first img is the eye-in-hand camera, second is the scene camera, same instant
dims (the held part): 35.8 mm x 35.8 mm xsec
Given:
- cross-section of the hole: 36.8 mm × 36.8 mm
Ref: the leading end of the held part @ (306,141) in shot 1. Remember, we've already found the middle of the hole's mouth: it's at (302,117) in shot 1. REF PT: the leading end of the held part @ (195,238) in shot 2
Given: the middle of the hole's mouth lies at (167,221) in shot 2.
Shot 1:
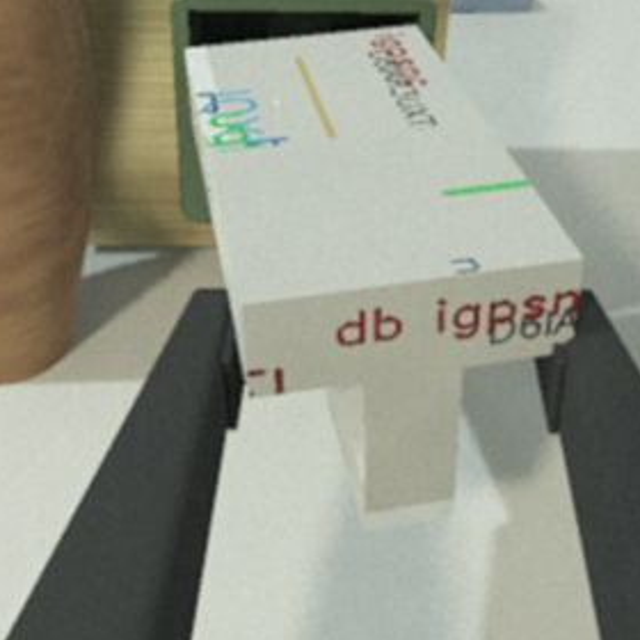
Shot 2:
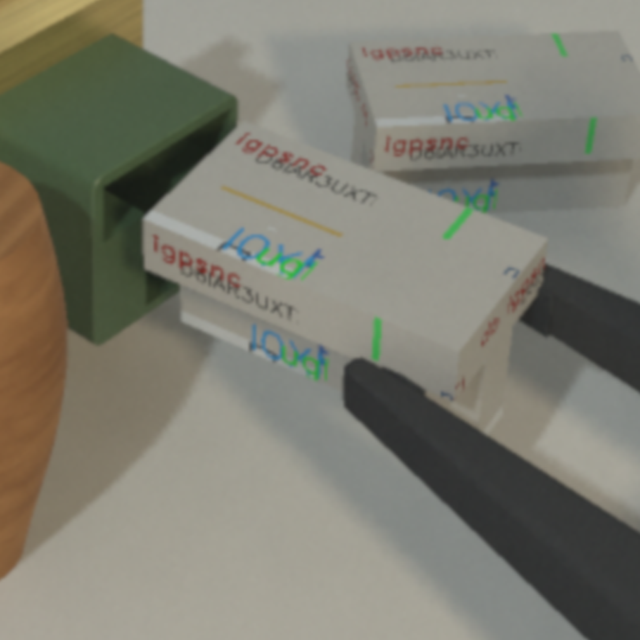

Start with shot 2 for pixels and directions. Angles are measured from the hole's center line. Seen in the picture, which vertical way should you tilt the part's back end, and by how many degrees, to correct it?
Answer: Down, 6°

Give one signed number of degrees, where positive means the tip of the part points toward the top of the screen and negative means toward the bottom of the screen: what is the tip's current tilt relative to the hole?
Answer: -6

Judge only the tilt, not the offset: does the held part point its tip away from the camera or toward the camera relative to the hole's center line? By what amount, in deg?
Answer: toward, 6°

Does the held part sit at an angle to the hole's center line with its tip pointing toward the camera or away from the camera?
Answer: toward

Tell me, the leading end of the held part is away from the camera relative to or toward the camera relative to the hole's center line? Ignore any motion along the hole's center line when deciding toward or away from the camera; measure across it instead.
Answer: away

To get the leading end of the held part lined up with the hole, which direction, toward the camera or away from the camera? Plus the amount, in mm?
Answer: toward, 1.0 mm

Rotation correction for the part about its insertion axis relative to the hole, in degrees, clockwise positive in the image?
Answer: +3

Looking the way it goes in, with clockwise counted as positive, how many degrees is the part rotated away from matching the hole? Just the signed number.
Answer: -3
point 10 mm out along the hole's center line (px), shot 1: (303,145)
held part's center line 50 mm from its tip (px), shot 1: (378,324)
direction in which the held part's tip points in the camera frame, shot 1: [-0.19, -0.56, 0.81]
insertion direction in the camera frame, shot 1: [-0.03, -0.56, 0.83]
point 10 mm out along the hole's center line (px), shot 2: (204,242)
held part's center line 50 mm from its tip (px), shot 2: (418,332)
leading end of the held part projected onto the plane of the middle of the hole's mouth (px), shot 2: (168,223)
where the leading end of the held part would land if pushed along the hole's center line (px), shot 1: (305,122)

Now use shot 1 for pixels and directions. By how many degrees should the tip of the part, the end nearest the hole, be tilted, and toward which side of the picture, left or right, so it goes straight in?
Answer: 9° to the right

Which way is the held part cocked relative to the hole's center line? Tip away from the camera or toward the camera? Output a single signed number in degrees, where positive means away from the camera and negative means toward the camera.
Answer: -1
